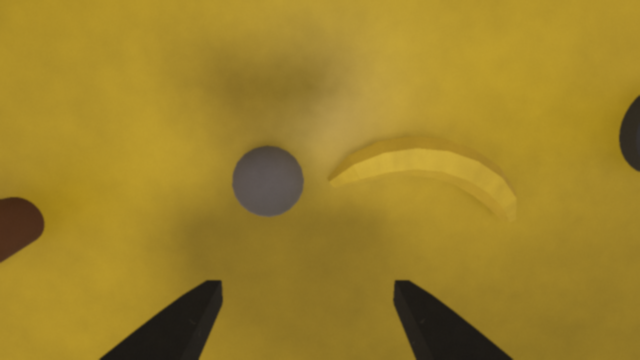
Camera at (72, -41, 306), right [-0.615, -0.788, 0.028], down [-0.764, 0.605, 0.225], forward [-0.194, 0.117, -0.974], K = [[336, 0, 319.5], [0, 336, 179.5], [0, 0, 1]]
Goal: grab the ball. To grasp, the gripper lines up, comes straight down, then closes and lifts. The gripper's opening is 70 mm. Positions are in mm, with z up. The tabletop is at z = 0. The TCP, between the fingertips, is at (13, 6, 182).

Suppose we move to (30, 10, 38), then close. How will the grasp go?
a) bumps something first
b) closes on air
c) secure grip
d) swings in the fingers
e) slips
a

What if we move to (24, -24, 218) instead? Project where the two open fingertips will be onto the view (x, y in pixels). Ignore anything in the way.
(244, 276) and (486, 276)

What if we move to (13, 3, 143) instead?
(245, 247) and (380, 247)
